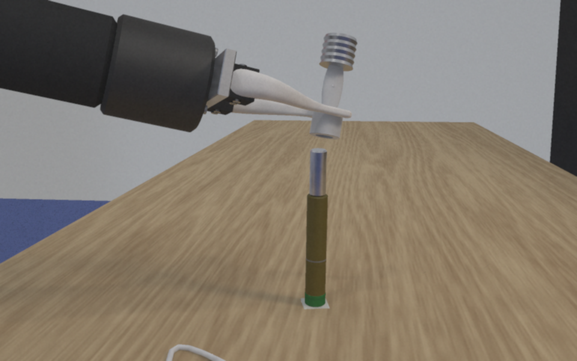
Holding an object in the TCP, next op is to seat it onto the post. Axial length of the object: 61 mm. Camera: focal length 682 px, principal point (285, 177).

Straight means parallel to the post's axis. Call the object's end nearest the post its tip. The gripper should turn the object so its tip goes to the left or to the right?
So the tip goes to the right.
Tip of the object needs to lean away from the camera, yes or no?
Yes
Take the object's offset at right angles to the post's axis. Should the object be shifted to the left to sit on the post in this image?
Yes
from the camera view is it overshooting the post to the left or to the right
to the right
